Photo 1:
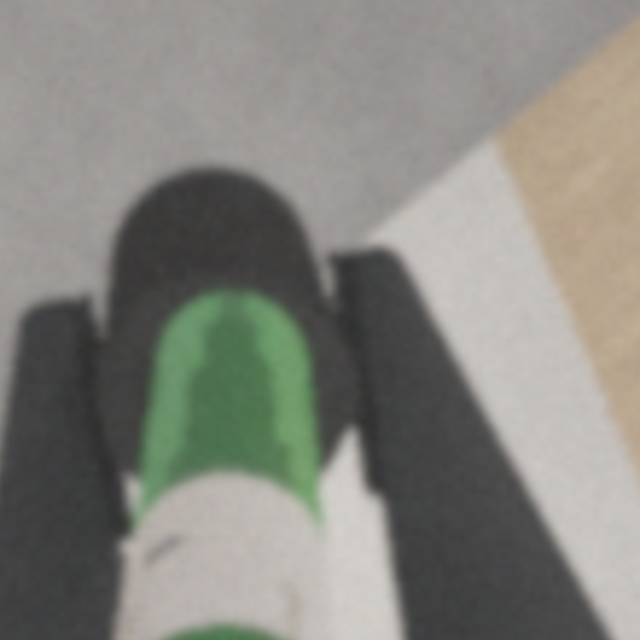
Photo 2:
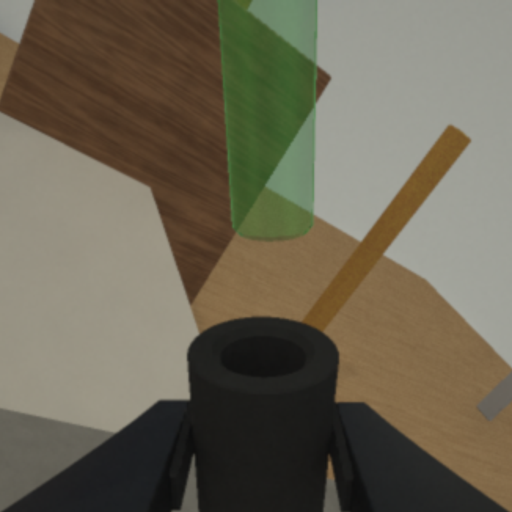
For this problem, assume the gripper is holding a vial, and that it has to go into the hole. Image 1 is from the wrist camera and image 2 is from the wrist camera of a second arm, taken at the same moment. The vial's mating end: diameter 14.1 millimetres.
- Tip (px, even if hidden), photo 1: (232, 363)
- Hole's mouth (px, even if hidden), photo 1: (227, 397)
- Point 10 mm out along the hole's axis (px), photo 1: (230, 425)
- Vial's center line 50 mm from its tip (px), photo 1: (228, 561)
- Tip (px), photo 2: (272, 229)
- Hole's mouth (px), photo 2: (263, 349)
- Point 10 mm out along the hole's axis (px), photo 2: (264, 298)
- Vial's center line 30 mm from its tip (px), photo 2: (268, 24)
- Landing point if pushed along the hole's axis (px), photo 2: (270, 326)
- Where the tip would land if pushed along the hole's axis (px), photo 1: (225, 313)

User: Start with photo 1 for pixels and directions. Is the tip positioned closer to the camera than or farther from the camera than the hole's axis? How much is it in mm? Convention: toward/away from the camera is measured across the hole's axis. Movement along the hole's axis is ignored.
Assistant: Closer, 9 mm

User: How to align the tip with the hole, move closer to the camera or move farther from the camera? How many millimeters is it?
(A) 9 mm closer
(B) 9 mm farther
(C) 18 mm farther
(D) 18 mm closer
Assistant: B

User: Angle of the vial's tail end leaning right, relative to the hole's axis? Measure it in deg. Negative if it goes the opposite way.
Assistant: -2.6
